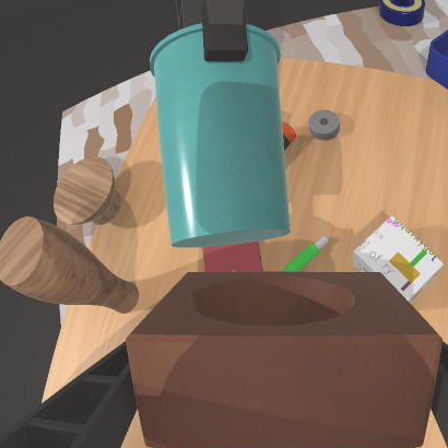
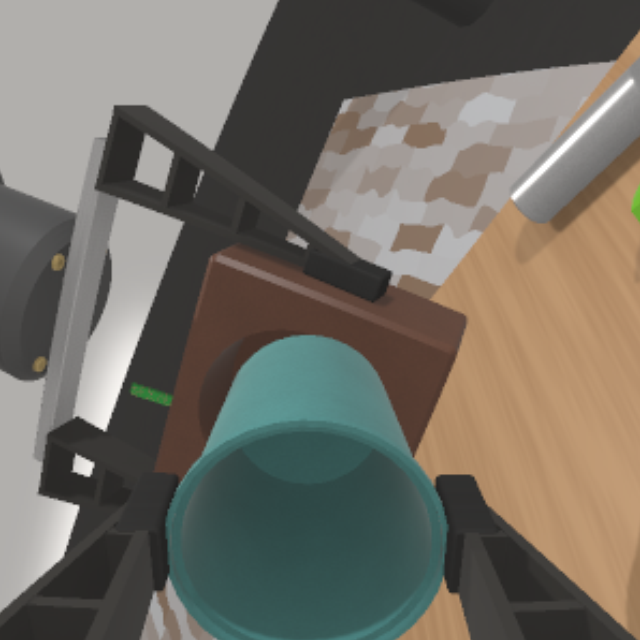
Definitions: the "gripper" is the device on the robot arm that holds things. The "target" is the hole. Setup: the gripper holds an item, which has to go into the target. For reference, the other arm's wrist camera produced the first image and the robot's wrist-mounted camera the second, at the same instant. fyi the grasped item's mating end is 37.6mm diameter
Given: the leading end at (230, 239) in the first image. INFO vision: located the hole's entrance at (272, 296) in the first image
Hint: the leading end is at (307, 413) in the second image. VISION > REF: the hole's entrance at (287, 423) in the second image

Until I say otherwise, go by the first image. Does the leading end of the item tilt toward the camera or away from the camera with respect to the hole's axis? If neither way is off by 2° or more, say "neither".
toward

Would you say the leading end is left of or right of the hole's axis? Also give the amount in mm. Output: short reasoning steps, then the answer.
Leading end at (230, 239), hole at (272, 296)
Gap along the axis ≈ 16.8 mm
Pushed straight in, it lands at (232, 290)
Its miss has a component of 39.8 px left
Scale that way ≈ 3.17 px/mm
Offset = 39.8 / 3.17 = 12.6 mm
So: left, 12.6 mm

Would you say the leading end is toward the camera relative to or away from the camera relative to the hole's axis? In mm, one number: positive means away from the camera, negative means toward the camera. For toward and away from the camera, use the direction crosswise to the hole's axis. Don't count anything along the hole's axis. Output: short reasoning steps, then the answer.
The first image: leading end at (230, 239), hole at (272, 296)
The second image: leading end at (307, 413), hole at (287, 423)
Let g be the gap along the axis, d the offset away from the first image's camera, and s the offset to the right in the first image
s ≈ -12.6 mm
In the first image it looks 18.0 mm out along the axis: 0.96 g + 0.29 d + 0.02 s = 18.0
In the second image it looks 2.1 mm across the axis (right is positive): 0.93 d + 0.37 s = 2.1
Solving: g = 16.8 mm, d = 7.3 mm
So: +7.3
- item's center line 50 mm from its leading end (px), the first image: (217, 94)
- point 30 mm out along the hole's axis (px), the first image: (271, 197)
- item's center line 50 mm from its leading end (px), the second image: (306, 511)
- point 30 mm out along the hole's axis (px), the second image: (249, 472)
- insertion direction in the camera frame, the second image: [0.28, -0.37, 0.89]
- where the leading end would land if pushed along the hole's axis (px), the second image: (325, 389)
